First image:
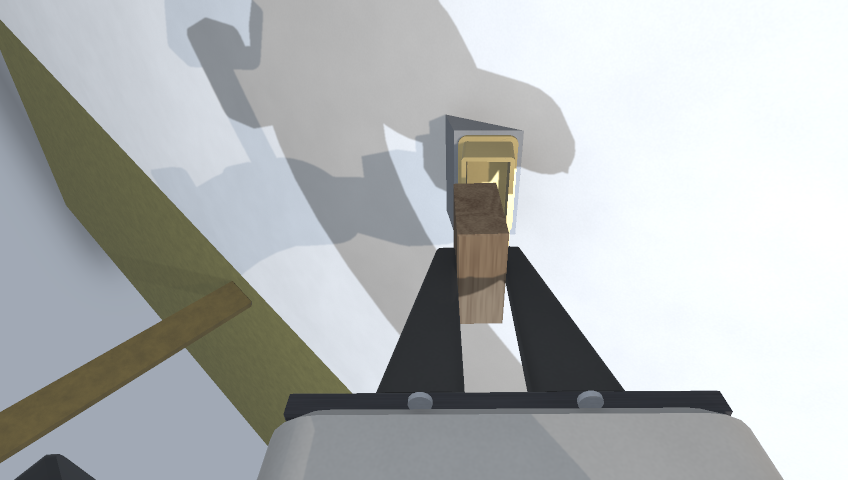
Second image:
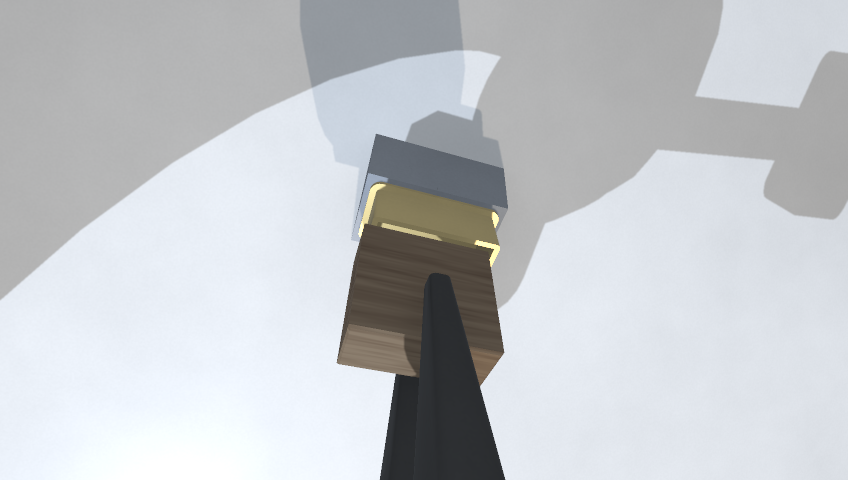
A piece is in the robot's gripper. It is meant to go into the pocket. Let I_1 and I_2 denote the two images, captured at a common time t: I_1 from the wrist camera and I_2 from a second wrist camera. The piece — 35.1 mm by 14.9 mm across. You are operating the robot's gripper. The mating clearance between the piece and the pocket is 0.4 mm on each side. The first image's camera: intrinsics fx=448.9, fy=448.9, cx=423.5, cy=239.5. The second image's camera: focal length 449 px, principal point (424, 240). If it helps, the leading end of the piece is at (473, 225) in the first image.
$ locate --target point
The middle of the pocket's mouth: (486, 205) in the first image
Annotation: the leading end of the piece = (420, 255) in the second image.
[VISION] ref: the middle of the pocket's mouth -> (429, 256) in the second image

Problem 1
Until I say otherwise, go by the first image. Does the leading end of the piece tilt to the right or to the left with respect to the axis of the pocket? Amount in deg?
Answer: left, 5.3 degrees

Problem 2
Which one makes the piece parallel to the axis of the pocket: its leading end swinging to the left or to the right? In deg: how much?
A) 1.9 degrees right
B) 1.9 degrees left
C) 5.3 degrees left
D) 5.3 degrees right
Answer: D

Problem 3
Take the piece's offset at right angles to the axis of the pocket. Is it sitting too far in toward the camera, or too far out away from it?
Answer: Too far out away from it

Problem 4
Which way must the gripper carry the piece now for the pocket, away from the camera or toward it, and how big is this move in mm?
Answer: Toward the camera, 4.4 mm.

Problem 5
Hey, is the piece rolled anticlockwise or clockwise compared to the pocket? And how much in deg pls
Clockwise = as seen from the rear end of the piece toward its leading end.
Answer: 0.0 degrees

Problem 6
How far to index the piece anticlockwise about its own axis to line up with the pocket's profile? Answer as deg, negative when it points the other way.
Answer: 0.0
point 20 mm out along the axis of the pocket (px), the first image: (486, 234)
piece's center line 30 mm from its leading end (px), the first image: (480, 274)
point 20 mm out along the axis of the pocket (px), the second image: (432, 302)
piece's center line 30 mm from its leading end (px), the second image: (419, 344)
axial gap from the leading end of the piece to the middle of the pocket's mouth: 7.0 mm
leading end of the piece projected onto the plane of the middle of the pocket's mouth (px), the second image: (419, 241)
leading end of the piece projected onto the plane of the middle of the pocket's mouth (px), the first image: (474, 215)

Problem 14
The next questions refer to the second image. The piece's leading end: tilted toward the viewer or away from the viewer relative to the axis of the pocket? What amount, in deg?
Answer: toward, 5.1 degrees

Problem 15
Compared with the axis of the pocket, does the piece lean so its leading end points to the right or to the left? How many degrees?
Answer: right, 1.6 degrees

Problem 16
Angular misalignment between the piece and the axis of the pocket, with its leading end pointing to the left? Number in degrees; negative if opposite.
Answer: -1.6
